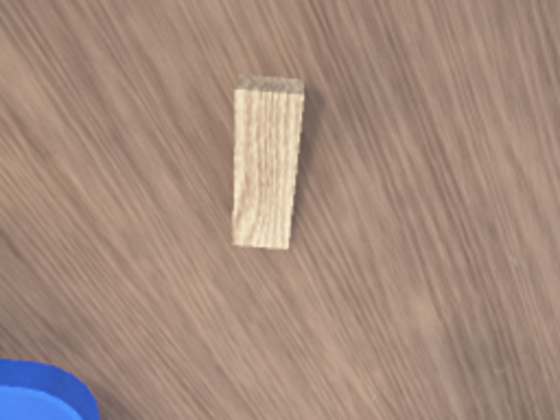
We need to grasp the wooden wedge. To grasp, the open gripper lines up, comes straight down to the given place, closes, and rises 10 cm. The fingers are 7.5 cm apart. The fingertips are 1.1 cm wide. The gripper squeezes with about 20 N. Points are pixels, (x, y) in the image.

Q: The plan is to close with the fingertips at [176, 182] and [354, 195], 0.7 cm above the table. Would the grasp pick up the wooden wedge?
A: Yes
